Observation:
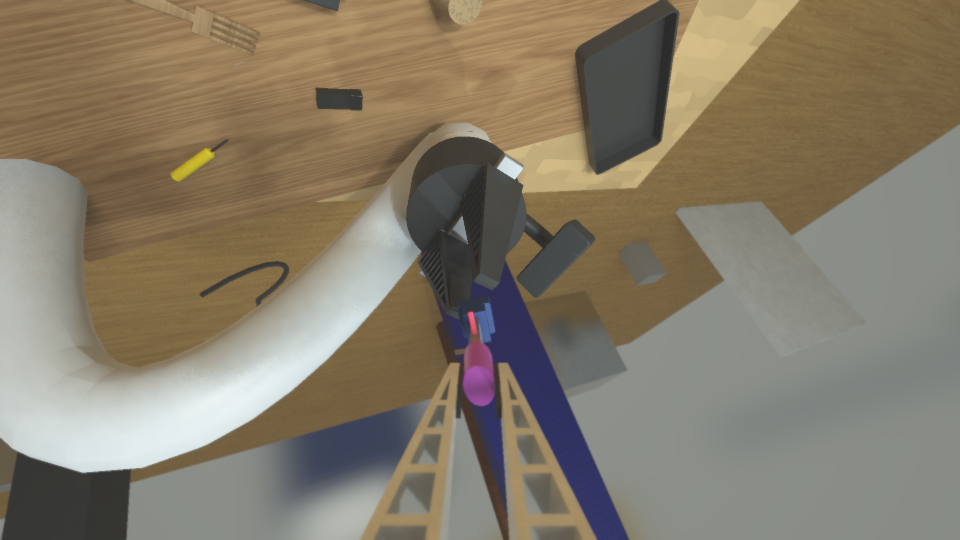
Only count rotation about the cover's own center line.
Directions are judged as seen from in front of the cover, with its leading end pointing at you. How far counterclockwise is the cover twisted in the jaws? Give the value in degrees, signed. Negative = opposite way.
-11

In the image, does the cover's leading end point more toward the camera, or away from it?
away
